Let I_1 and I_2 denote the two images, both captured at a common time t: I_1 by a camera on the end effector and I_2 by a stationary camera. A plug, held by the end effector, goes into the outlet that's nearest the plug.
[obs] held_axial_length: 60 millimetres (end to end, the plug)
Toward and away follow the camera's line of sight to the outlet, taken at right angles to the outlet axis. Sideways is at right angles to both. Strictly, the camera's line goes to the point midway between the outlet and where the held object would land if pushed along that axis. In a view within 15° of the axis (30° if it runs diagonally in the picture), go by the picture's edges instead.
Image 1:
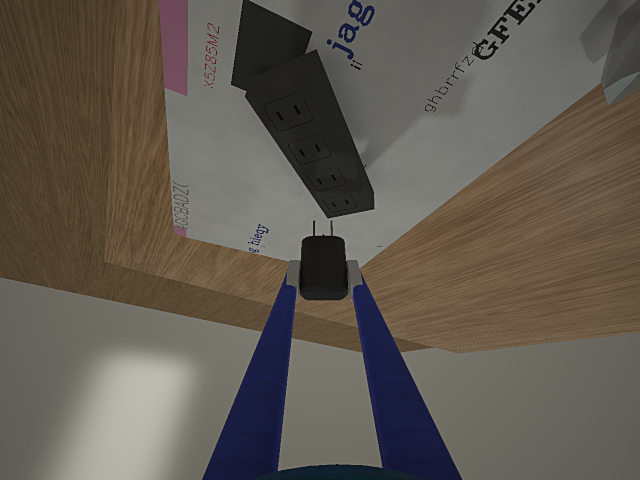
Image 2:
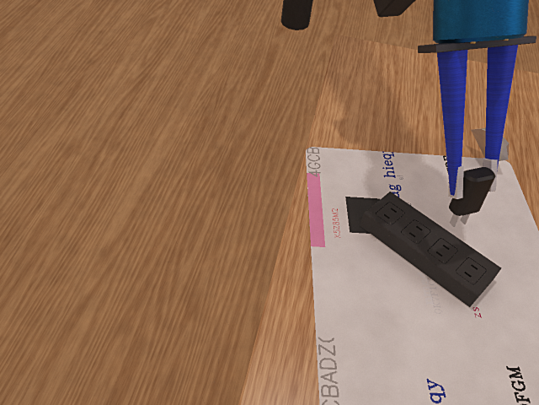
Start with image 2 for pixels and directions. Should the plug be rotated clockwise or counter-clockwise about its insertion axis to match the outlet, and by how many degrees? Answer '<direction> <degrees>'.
counter-clockwise 24
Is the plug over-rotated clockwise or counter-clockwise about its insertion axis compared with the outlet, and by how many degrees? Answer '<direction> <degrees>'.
clockwise 24
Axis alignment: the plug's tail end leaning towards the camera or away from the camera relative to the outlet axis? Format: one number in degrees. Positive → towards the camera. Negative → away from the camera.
-7
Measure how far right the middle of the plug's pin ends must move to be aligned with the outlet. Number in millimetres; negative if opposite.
0
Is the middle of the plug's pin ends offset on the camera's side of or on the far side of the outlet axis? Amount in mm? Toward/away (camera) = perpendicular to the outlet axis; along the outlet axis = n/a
1 mm to the camera's side
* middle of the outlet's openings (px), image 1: (326, 179)
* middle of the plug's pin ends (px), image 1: (322, 222)
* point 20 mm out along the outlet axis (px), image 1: (325, 198)
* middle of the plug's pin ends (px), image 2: (457, 223)
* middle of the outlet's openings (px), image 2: (442, 250)
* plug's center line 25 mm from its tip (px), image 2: (466, 203)
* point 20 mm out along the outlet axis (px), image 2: (449, 238)
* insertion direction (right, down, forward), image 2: [-0.08, 0.66, 0.75]
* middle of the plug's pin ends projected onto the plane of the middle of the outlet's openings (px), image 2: (442, 251)
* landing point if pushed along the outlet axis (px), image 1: (325, 180)
